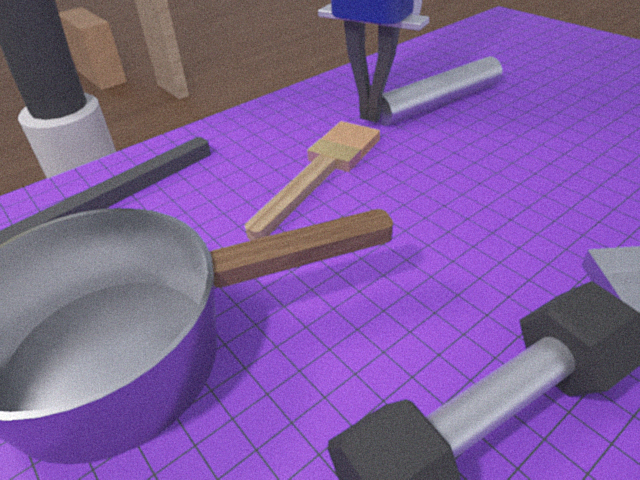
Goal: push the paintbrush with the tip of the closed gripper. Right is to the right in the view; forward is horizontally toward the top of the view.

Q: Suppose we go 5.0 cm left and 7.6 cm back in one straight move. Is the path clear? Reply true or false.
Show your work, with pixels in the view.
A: Path of the gripper's tip: (369, 118) to (326, 156)
Height above the table: 0.9 cm to 0.9 cm
After 1.9 cm, a finger hits the paintbrush at (367, 127).
Answer: false
